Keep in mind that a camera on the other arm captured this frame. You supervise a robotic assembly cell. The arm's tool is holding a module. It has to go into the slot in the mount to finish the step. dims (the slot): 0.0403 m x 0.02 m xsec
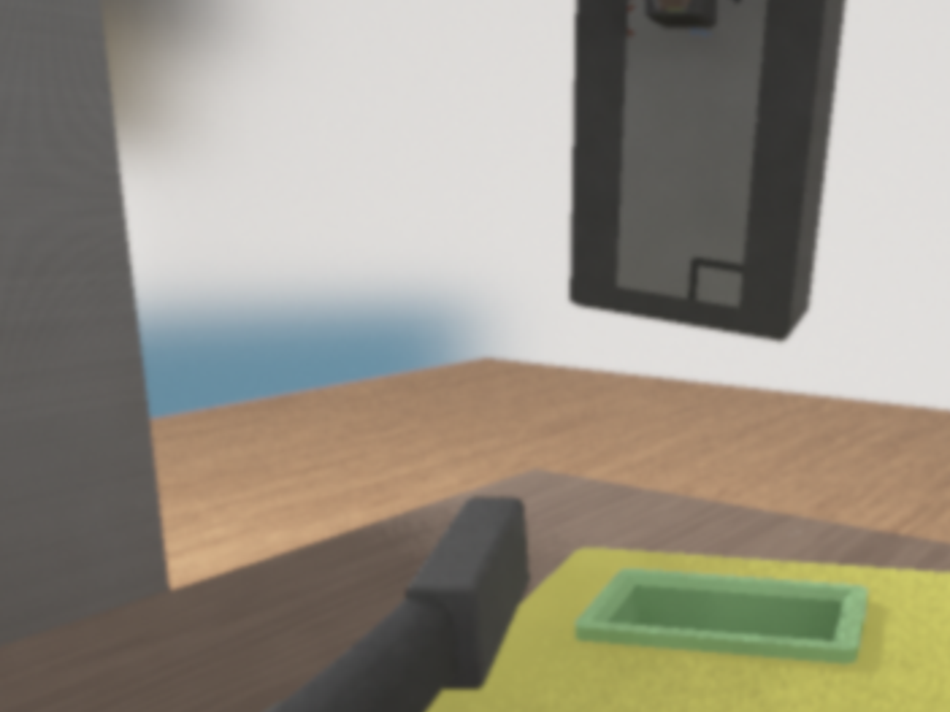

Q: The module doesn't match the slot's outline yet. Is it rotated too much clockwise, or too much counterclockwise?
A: It's rotated too much clockwise.
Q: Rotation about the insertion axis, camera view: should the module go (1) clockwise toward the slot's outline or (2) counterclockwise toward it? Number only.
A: 2
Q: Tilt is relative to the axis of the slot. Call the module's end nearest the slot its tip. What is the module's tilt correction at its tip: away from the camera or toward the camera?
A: The tip needs 11.8° toward the camera.
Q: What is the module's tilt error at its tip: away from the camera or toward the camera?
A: The tip is off by 11.8° away from the camera.
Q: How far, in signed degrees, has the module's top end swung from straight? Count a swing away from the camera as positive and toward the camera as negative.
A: -11.8°
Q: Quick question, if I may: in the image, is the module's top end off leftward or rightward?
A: It is off 4.4° rightward.
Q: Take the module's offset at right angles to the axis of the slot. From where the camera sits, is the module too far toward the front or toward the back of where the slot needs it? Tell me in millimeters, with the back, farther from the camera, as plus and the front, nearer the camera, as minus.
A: -2.2 mm
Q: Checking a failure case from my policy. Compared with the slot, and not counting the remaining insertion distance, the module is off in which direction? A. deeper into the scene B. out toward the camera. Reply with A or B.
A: B
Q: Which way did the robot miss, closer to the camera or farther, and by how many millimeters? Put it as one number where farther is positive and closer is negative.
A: -2.2 mm
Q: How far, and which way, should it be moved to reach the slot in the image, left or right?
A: 6.2 mm right
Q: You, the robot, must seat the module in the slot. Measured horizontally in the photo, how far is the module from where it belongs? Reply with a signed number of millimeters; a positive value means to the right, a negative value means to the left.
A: -6.2 mm
